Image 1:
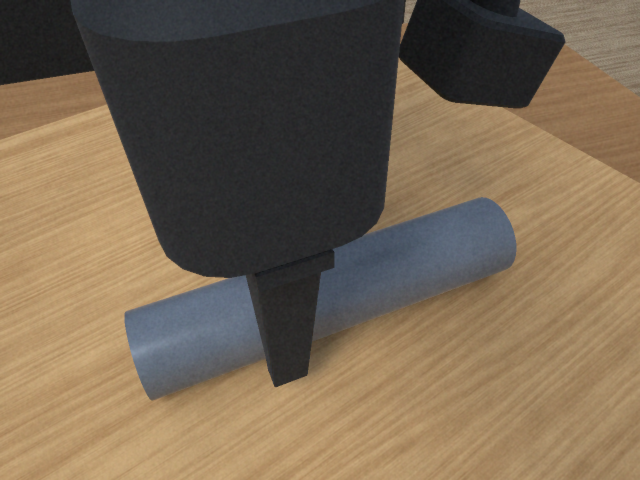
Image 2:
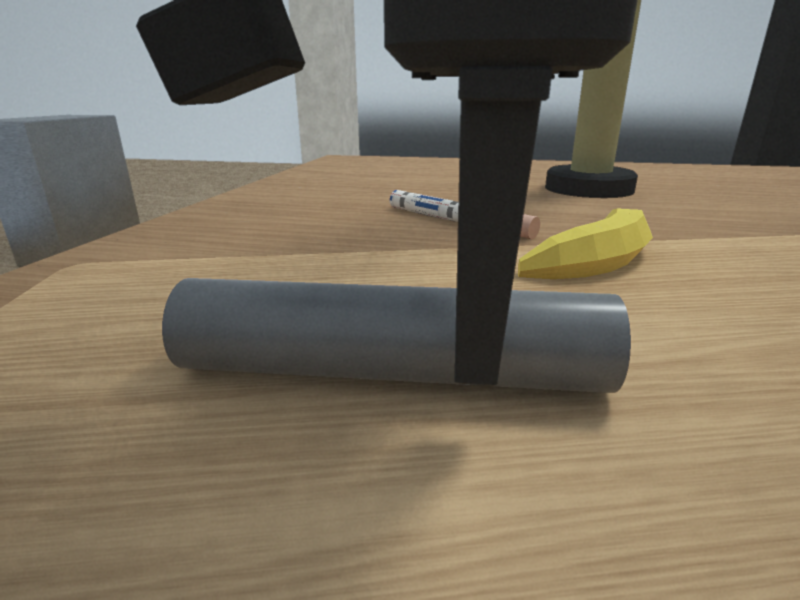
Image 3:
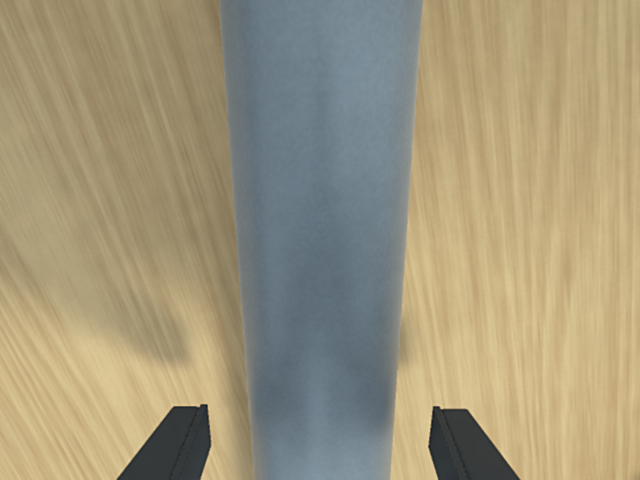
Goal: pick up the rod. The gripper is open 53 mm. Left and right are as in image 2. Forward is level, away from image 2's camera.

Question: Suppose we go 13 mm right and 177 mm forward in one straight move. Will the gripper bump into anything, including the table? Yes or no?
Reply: Yes
